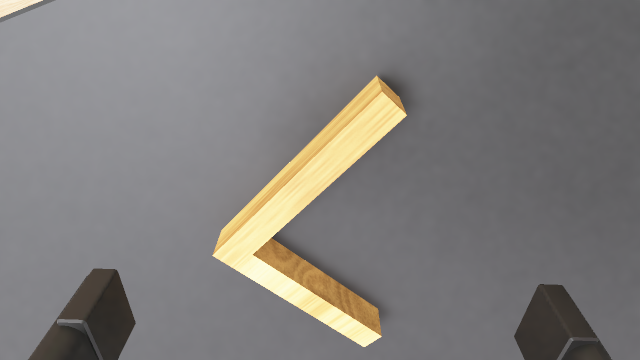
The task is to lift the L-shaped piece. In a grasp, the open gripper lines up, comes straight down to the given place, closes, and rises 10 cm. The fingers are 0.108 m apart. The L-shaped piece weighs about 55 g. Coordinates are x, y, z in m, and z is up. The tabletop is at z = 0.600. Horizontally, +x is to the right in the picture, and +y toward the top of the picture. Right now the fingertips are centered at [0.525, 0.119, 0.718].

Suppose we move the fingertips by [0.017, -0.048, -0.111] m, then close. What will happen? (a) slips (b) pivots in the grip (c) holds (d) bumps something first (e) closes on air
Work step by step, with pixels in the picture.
Open fingertips: [263, 202] and [449, 209]
Their height above the table: 0.007 m
Way in: a finger hits the L-shaped piece at [249, 233].
Answer: d

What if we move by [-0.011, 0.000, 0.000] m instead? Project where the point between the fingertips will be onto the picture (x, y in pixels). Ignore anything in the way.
[285, 303]

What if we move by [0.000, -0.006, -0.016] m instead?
[326, 275]

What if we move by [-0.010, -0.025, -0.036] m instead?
[300, 272]
